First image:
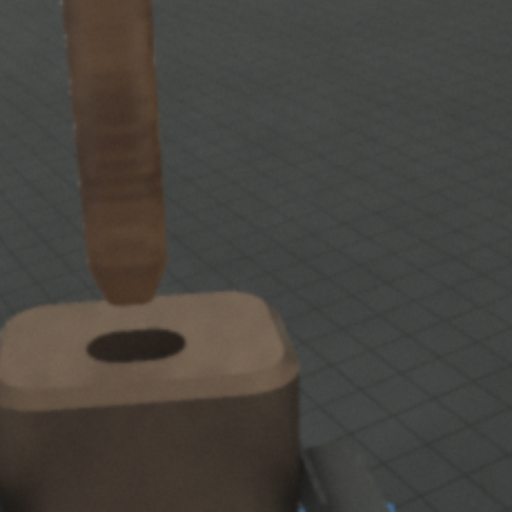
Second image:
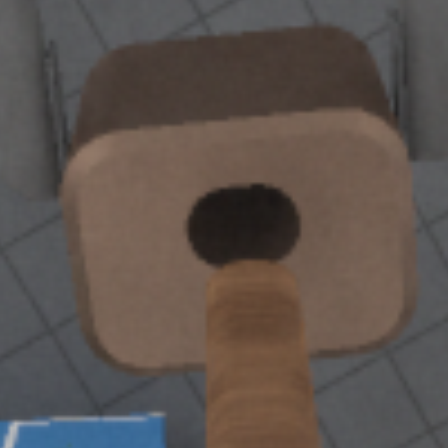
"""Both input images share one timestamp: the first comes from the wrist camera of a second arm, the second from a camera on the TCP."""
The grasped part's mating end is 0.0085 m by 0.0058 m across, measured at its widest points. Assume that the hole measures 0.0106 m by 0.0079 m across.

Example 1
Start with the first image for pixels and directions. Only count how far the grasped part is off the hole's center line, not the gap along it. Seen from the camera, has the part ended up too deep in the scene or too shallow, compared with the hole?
Too deep
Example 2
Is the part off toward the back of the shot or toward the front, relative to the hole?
Toward the back
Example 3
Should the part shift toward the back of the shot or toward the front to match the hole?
Toward the front
